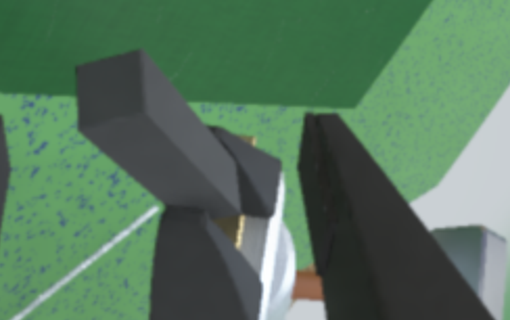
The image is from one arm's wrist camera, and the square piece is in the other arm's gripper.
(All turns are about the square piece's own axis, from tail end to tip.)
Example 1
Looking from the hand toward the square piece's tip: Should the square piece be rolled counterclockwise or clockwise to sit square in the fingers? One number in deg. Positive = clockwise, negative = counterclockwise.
-15.5

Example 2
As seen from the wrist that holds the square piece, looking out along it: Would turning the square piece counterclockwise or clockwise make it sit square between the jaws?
Counterclockwise
